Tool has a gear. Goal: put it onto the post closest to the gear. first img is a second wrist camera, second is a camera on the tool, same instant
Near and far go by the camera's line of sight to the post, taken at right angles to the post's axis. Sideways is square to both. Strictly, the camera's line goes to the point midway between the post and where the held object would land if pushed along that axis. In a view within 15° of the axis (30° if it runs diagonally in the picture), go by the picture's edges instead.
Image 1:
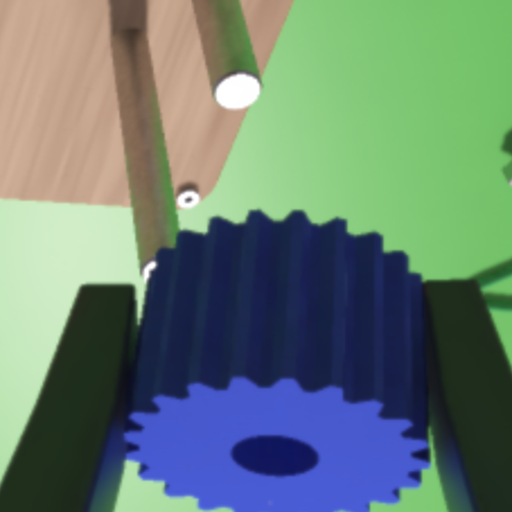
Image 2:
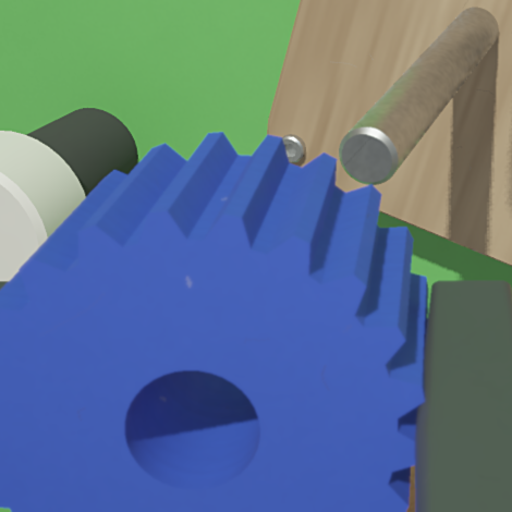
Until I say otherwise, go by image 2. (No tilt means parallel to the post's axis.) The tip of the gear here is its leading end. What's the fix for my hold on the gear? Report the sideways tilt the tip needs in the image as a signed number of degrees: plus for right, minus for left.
8°
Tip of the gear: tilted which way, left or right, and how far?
8° to the left
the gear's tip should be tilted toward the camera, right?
yes
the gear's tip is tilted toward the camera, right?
no
